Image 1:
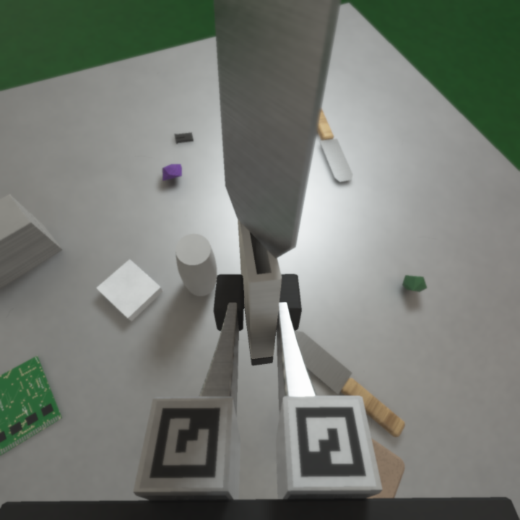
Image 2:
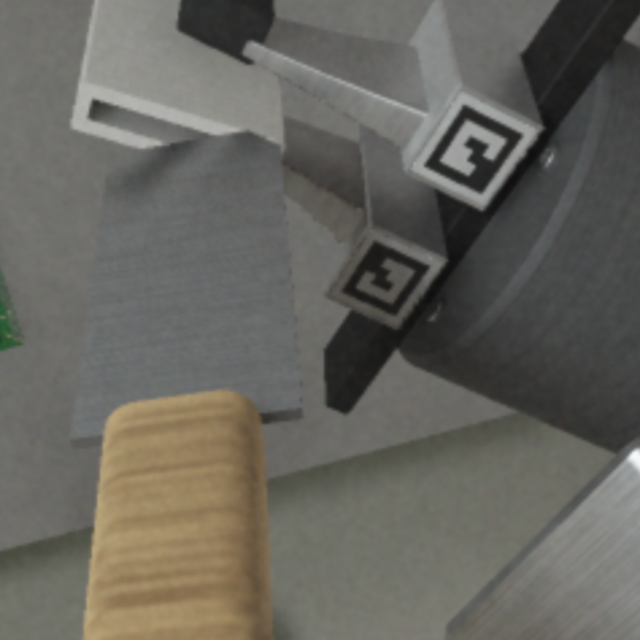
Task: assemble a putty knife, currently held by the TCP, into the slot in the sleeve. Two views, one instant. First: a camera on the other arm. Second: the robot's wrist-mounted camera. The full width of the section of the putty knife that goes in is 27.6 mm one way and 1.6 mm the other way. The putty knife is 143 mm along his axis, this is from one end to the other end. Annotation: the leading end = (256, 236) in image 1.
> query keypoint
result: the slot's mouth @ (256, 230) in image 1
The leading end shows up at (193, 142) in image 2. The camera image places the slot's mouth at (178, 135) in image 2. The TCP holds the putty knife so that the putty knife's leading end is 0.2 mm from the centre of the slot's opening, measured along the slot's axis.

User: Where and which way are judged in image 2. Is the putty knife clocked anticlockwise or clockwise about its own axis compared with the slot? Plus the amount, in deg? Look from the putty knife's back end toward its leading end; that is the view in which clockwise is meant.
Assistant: Anticlockwise, 27°
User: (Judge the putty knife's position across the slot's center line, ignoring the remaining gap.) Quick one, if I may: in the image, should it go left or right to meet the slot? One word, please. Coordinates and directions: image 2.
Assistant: left
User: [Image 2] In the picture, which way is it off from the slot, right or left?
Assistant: right
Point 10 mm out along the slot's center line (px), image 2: (177, 166)
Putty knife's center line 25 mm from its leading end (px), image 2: (191, 219)
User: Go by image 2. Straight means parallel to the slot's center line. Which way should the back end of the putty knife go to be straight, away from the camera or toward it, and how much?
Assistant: Away from the camera, 2 degrees.
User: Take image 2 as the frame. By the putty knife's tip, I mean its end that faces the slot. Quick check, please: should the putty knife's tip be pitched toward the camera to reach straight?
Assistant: Yes
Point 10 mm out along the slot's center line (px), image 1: (256, 201)
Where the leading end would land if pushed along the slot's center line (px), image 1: (256, 237)
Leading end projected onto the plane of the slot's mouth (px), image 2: (193, 141)
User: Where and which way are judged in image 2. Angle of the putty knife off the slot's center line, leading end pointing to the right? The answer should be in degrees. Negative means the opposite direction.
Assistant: 0
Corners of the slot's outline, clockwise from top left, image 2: (92, 98), (269, 151), (261, 171), (86, 119)
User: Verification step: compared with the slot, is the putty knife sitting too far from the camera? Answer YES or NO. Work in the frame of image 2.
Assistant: YES
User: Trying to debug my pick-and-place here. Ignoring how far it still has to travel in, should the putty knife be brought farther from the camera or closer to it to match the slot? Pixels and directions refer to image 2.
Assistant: Closer
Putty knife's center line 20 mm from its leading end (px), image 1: (259, 171)
